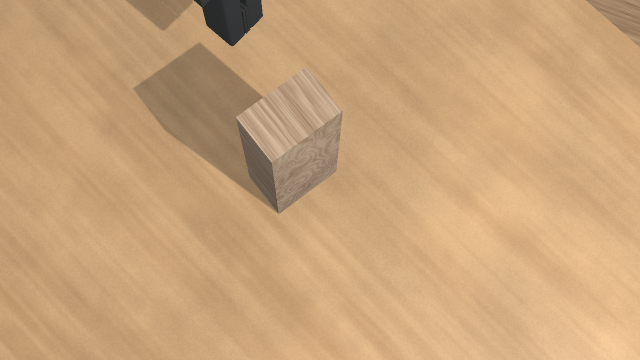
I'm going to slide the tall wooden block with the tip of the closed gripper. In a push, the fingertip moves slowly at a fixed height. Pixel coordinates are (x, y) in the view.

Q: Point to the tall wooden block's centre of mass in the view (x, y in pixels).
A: (291, 147)

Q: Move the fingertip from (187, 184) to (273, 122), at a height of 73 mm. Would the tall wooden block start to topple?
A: Yes
